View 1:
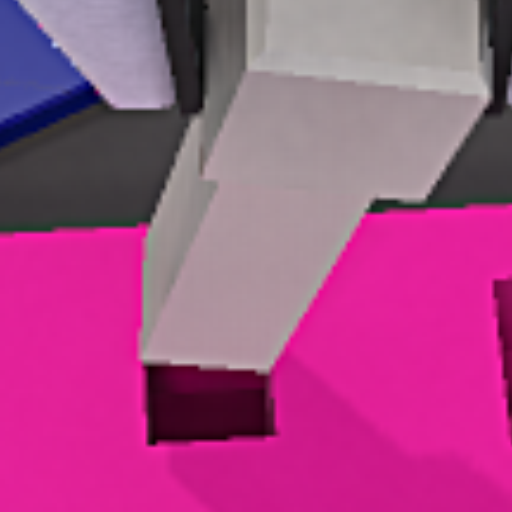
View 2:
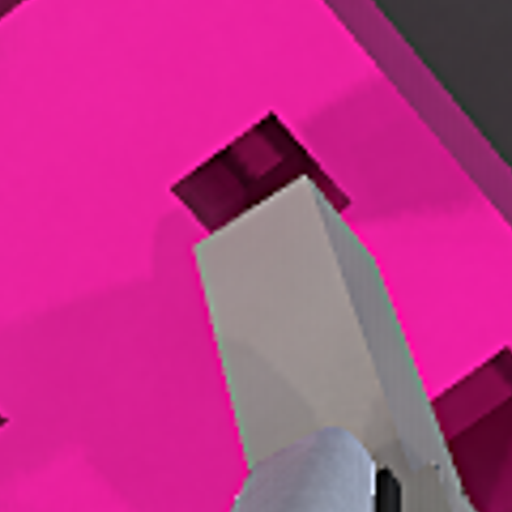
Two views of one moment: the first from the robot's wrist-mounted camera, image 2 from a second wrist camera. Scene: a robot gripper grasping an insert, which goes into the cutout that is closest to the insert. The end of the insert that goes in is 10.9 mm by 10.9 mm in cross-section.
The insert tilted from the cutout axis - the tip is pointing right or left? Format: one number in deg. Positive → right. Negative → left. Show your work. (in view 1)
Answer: Tip at (206, 306)
50 mm back along its center line: (351, 9)
If it were straight, that would be at (195, 15)
The difference has a component of 156.9 px right
At about 15.82 px/mm, that's 156.9 / 15.82 = 9.9 mm
Its tail end leans asin(9.9 / 50) = 11° that way, so its tip points left
Answer: -11

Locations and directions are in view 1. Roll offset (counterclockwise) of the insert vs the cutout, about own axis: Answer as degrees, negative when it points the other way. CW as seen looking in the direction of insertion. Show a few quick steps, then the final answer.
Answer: Across its tip, its midline runs from (142, 300) to (269, 311)
Matched to the cutout, that would run from (142, 305) to (269, 307)
So it's rolled about 5° clockwise
Answer: -5

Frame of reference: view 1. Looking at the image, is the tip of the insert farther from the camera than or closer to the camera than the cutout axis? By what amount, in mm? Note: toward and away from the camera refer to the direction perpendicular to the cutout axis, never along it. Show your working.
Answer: View 1: tip at (206, 306), cutout at (208, 379)
View 2: tip at (285, 253), cutout at (261, 196)
Let g be the gap along the axis, d the offset away from view 1's camera, and s the offset to the right in view 1
s ≈ 0.1 mm
In view 1 it looks 6.2 mm out along the axis: 0.33 g + 0.94 d = 6.2
In view 2 it looks 4.8 mm out along the axis: 0.41 g - 0.49 d + 0.77 s = 4.8
Solving: g = 13.7 mm, d = 1.8 mm
Answer: Farther, 1.8 mm
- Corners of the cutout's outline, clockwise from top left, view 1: (141, 324), (267, 316), (276, 436), (147, 445)
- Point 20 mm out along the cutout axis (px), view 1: (205, 298)
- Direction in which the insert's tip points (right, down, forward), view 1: [-0.24, 0.39, 0.89]
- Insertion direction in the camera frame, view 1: [-0.05, 0.38, 0.92]
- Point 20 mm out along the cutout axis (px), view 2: (271, 300)
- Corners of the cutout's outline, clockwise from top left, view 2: (169, 188), (272, 111), (352, 203), (251, 277)
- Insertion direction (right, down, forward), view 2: [-0.14, -0.38, 0.91]
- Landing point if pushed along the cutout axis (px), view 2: (278, 185)
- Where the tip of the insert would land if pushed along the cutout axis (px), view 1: (208, 361)

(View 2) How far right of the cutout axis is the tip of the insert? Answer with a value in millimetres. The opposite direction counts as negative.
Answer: +1.5

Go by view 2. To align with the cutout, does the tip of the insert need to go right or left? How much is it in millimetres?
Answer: Left, 1.5 mm
